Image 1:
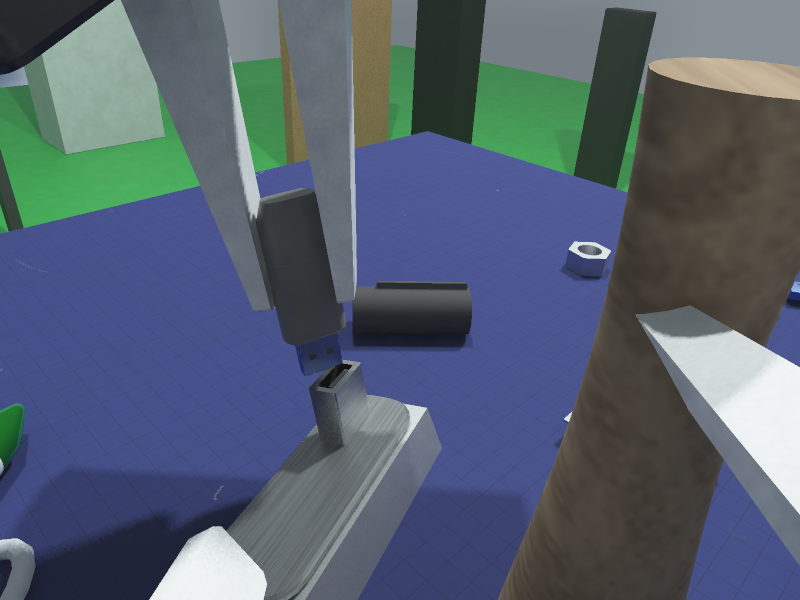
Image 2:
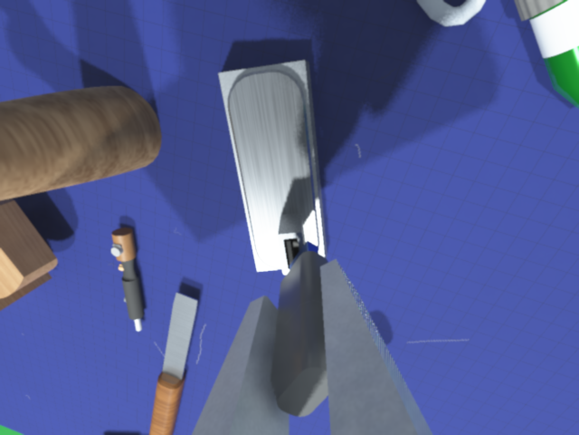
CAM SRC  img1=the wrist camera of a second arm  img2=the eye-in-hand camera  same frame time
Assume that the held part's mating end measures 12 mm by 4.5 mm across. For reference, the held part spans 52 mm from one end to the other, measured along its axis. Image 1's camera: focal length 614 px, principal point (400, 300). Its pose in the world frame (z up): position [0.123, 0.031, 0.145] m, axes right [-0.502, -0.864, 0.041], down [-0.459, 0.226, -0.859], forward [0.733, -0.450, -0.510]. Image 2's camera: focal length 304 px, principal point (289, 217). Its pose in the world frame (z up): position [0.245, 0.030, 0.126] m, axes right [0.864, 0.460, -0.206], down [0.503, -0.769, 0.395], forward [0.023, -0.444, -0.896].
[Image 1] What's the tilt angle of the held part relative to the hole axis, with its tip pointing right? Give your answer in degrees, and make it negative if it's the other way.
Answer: -0.1

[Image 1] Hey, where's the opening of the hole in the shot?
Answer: (335, 375)

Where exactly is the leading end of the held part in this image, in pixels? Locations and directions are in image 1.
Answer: (322, 367)

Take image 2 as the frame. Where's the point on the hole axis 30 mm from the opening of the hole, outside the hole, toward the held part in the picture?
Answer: (289, 309)

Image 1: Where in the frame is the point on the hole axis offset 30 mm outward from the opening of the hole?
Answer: (317, 283)

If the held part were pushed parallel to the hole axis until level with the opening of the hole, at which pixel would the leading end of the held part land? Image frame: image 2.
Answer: (303, 252)

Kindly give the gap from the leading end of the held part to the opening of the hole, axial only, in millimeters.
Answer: 2.4 mm

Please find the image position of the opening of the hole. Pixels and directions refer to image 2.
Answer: (292, 254)

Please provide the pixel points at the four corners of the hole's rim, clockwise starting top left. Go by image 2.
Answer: (283, 239), (297, 237), (301, 268), (287, 269)

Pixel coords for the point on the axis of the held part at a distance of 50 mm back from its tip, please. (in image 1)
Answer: (288, 204)

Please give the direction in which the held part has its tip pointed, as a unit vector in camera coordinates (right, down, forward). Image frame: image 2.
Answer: [0.03, -0.39, 0.92]

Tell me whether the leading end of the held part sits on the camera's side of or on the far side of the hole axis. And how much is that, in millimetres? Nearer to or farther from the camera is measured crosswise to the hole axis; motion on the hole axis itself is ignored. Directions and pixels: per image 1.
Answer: Far side, 2.2 mm

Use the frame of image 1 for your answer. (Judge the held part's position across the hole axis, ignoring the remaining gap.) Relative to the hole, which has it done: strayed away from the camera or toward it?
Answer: away

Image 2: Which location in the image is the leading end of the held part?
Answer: (303, 255)

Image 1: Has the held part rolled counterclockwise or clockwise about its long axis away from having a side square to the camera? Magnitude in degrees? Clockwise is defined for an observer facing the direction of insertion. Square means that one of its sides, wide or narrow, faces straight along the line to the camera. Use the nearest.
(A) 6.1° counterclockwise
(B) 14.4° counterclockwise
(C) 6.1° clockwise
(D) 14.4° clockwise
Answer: B

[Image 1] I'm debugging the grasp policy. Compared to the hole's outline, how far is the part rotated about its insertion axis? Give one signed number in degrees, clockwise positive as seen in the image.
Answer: 38.5°

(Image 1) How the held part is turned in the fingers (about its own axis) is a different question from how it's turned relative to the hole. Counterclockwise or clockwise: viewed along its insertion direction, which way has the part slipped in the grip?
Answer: It has slipped counterclockwise in the grip.

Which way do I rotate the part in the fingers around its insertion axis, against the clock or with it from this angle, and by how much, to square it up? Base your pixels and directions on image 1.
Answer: With the clock, 26.7°

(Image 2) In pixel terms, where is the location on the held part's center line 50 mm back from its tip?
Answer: (306, 381)

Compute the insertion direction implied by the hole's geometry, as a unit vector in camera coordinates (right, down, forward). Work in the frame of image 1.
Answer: [0.12, 0.89, 0.44]

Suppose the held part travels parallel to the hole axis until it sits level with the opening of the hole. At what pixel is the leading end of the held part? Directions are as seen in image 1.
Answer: (323, 373)

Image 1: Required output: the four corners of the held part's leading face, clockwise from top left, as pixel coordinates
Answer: (300, 370), (338, 357), (343, 363), (305, 377)

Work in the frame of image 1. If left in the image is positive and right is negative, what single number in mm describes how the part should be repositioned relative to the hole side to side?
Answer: -3.3 mm

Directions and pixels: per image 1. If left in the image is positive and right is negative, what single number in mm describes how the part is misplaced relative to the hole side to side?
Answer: +3.3 mm
